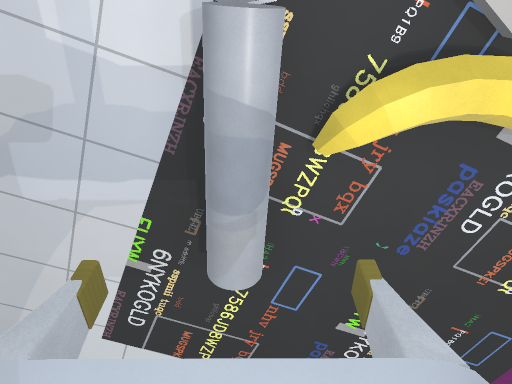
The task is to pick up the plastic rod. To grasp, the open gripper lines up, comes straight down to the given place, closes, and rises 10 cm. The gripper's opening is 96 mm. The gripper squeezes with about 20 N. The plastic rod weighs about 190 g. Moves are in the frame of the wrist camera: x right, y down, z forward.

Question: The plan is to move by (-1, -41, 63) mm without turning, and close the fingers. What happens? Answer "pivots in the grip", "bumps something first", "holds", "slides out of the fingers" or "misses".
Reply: slides out of the fingers

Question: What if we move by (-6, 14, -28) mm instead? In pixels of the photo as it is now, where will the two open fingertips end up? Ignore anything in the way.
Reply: (43, 343) and (358, 342)

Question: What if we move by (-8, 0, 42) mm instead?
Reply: (124, 256) and (313, 255)
